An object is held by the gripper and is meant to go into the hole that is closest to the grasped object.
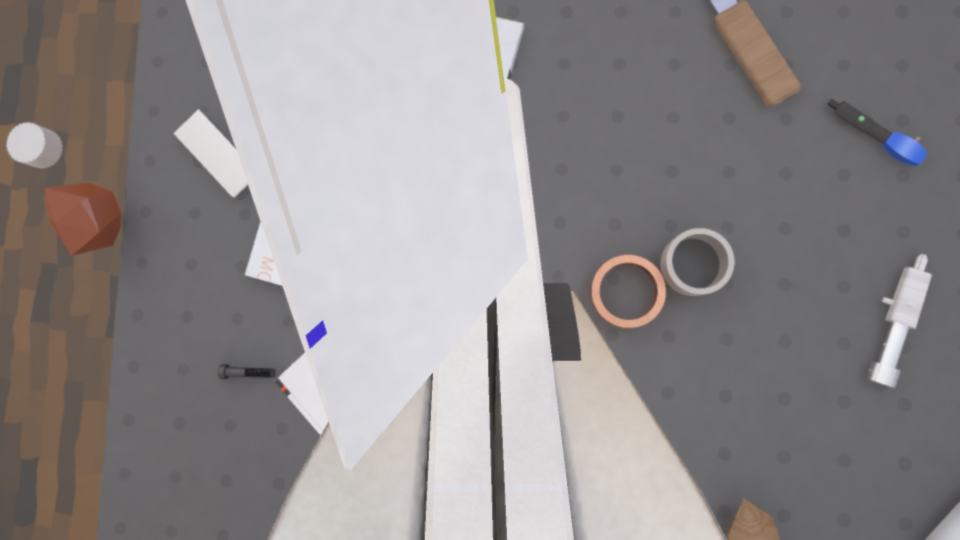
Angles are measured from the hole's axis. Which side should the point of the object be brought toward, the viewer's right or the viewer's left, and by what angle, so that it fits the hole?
The viewer's left, 9°
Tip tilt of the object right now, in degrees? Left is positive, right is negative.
-9°
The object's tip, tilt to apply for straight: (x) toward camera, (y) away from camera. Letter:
y
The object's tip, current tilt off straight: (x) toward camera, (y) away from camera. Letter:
x
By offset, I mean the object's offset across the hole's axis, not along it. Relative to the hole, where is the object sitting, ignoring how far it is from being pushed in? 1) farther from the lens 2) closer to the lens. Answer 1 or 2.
1
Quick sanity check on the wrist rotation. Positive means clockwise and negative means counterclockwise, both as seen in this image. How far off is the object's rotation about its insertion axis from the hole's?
28°
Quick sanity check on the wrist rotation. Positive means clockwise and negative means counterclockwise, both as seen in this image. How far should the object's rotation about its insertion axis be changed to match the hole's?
-28°
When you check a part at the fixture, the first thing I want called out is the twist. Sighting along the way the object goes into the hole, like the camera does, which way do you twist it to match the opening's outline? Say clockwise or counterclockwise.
counterclockwise
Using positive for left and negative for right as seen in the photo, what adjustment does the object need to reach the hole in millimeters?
-6.6 mm
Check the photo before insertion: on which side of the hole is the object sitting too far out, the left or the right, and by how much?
The left, 6.6 mm
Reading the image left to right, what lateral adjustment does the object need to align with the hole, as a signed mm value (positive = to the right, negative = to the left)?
+6.6 mm
